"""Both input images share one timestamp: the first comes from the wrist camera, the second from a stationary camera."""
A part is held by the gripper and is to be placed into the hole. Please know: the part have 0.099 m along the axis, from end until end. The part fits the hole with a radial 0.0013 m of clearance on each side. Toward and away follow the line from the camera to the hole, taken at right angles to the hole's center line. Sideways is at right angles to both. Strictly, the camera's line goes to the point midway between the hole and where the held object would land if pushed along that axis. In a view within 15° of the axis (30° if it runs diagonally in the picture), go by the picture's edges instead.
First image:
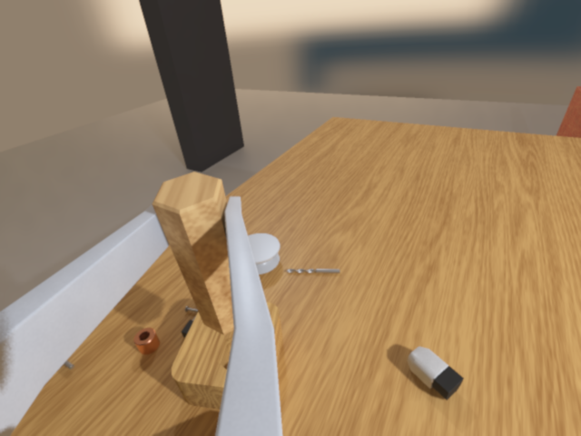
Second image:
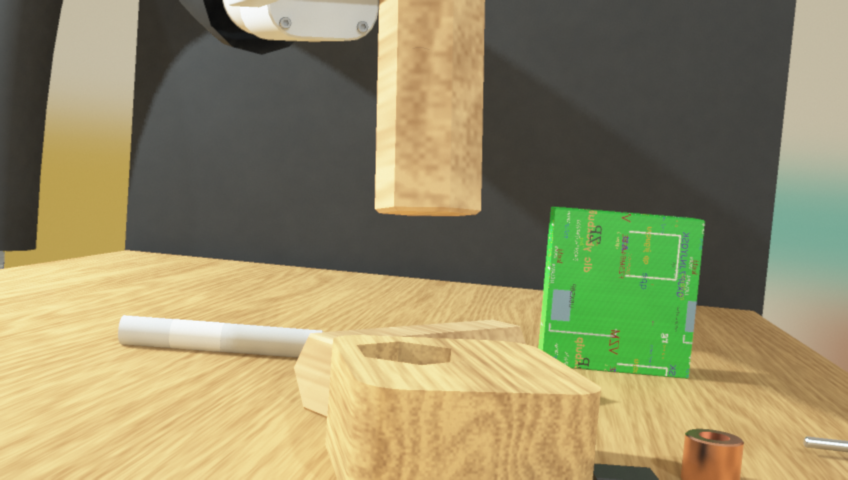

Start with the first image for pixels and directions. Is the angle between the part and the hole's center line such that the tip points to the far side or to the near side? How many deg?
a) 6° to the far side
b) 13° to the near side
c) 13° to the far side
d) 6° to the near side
a
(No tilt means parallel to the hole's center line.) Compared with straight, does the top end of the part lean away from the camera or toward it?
toward
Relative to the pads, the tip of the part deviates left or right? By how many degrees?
right, 4°
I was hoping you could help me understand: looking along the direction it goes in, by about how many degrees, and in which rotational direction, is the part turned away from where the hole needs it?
10° counterclockwise
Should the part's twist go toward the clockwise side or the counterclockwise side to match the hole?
clockwise
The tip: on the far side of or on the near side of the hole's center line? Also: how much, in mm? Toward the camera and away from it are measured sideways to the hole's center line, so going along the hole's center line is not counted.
far side, 1.4 mm
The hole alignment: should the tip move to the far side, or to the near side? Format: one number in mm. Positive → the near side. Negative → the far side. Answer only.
1.4
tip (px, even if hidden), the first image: (227, 313)
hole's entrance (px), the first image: (240, 352)
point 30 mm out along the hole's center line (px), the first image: (233, 326)
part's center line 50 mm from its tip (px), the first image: (211, 262)
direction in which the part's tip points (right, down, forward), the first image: [0.05, 0.76, 0.65]
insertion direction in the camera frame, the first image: [0.07, 0.82, 0.56]
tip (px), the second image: (427, 213)
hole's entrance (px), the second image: (409, 352)
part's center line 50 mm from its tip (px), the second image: (430, 49)
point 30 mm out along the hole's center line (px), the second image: (417, 255)
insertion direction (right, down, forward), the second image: [-0.08, 0.99, 0.07]
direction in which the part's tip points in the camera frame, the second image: [-0.02, 1.00, -0.02]
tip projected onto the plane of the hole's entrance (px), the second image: (416, 353)
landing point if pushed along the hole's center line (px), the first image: (238, 351)
